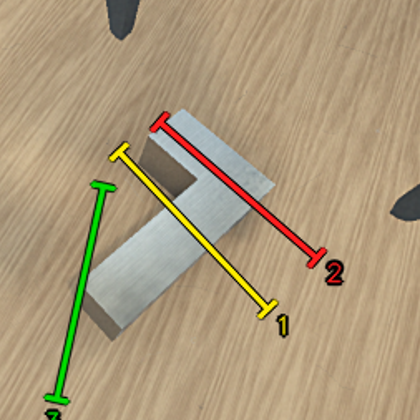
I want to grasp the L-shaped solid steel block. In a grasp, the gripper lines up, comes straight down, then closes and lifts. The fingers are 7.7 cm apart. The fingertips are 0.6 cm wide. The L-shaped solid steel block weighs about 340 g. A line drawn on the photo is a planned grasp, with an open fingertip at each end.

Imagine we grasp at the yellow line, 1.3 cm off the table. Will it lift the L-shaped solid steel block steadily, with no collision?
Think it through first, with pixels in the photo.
Open fingertips: (119, 151) and (267, 309)
Way in: clear.
The fingers overlap it by 0.8 cm from their tips.
Width at the pads: 1.9 cm
Once gripped, the pads press on it head-on.
Weight: about 340 g
Center of mass: (176, 220), 0.6 cm horizontally from the middle of where it's gripped
The pads can hold that.
Answer: Yes.
